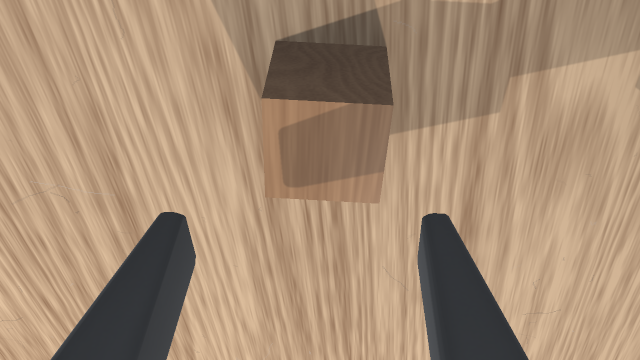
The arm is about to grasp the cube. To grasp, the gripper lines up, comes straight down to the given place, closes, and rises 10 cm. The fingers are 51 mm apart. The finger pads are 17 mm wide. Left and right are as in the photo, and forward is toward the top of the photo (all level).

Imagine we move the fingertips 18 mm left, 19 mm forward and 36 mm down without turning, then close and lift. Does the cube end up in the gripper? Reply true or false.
false
